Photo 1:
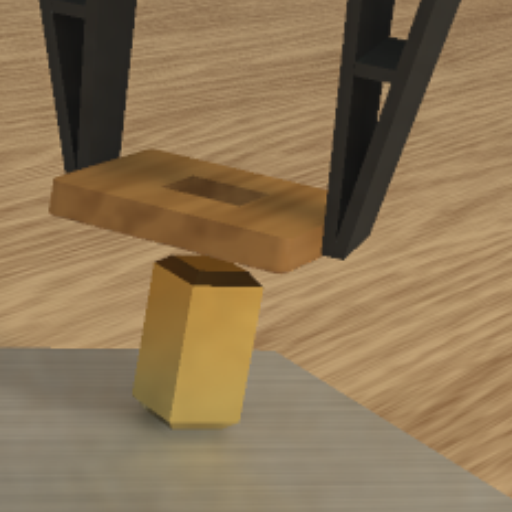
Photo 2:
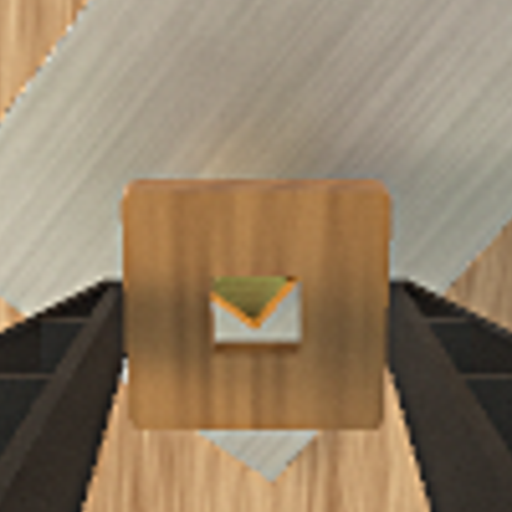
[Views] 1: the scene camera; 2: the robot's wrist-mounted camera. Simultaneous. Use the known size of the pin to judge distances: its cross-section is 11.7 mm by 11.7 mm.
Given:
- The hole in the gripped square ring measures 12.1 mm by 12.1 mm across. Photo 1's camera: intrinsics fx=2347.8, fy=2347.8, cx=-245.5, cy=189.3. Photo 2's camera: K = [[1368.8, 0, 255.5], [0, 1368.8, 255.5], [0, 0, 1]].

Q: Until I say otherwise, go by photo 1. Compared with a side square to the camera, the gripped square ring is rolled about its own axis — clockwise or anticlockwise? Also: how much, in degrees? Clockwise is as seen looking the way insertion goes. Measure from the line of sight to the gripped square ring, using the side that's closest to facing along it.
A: 20° clockwise
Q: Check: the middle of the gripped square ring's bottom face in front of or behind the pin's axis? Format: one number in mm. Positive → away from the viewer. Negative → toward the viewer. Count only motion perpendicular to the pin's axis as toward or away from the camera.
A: 0
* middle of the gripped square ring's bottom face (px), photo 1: [209, 224]
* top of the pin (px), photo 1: [210, 263]
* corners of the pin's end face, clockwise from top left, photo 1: [172, 254], [220, 255], [248, 271], [199, 270]
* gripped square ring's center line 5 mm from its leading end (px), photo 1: [215, 191]
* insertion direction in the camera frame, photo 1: [-0.12, 0.96, 0.24]
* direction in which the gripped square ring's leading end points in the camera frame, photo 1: [-0.12, 0.96, 0.24]
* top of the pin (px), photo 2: [248, 285]
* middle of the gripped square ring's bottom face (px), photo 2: [256, 300]
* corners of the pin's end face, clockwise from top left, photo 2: [243, 249], [288, 281], [253, 321], [209, 289]
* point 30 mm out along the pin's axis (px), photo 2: [247, 379]
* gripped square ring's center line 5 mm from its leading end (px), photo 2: [256, 315]
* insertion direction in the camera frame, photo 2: [0.00, -0.37, 0.93]
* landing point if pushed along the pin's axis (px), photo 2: [256, 285]
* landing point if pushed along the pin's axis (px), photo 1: [203, 261]
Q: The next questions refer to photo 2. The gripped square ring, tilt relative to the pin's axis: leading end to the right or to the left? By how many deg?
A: 0°
